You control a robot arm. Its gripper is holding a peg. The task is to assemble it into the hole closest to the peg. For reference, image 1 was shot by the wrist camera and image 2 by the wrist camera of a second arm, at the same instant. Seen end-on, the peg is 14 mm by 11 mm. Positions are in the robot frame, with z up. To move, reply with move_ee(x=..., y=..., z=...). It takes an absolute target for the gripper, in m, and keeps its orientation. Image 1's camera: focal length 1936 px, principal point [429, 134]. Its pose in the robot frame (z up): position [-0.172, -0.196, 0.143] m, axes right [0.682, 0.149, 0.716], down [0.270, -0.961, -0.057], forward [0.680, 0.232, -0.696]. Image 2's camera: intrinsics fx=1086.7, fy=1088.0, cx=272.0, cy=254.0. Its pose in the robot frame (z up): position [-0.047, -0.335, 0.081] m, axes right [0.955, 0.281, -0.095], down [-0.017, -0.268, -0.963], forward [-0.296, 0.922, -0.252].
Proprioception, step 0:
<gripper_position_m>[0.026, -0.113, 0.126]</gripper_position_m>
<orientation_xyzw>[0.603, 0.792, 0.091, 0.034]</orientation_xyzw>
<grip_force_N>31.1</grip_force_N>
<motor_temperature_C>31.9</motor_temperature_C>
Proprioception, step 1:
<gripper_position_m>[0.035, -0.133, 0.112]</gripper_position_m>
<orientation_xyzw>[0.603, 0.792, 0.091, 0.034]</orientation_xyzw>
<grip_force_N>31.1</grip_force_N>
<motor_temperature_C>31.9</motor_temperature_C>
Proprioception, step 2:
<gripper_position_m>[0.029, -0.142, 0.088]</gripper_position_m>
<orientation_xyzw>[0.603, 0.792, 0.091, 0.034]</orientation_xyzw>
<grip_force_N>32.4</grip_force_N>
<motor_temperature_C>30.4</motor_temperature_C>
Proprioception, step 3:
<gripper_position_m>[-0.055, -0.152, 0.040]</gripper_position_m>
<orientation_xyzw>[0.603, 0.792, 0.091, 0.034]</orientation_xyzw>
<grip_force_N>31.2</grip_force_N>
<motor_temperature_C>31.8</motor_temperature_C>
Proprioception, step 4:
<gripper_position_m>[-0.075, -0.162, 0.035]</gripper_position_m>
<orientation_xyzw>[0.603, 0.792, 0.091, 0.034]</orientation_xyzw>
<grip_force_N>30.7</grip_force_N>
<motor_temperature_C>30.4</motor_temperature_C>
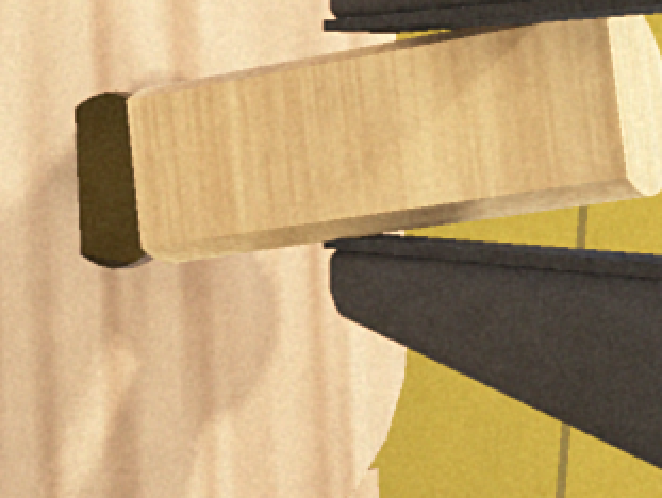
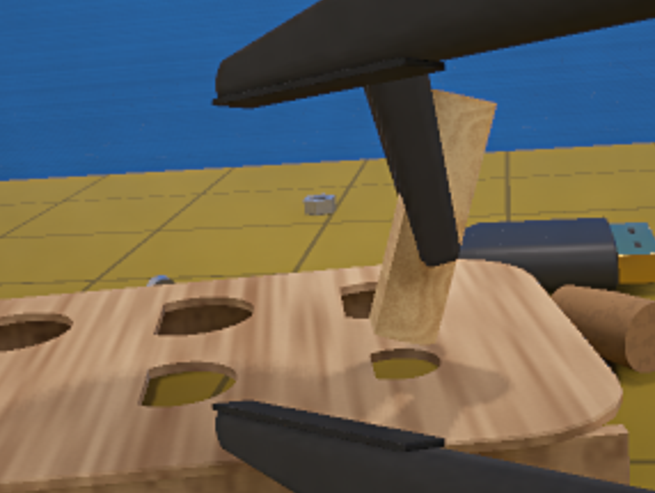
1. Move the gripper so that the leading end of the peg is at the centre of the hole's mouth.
move_ee(x=-0.075, y=-0.162, z=0.029)
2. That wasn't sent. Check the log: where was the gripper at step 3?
[-0.055, -0.152, 0.040]
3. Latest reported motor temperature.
30.4 C
